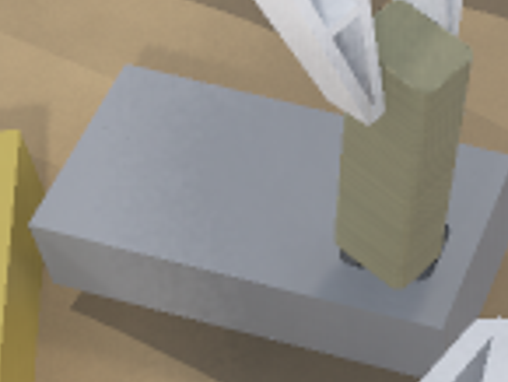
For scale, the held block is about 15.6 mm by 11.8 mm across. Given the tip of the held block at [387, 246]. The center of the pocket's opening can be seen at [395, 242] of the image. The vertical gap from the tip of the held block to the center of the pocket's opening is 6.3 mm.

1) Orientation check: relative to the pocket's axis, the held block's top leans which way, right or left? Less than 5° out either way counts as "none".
right
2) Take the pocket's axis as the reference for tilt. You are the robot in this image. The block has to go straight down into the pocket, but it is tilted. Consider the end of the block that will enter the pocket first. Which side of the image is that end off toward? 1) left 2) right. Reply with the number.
1
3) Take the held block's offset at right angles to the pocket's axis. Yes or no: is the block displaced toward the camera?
Yes
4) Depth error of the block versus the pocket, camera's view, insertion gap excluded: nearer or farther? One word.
nearer
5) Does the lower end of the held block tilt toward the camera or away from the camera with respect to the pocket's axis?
away
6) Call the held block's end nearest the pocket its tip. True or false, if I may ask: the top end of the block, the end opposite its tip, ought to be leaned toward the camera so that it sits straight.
False
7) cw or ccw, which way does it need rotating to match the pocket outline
ccw
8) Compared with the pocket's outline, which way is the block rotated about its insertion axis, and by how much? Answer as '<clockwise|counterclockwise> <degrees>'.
clockwise 21
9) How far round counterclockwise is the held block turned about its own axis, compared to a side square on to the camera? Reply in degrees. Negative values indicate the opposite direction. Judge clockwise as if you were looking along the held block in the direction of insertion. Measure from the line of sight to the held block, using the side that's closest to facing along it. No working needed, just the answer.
-36
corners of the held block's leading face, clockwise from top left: [328, 240], [376, 198], [445, 251], [399, 294]
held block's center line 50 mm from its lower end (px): [410, 61]
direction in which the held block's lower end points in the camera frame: [-0.19, 0.60, 0.78]
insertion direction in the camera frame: [-0.02, 0.62, 0.79]
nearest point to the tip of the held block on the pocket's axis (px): [391, 221]
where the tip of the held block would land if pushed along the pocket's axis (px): [391, 266]
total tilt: 10°
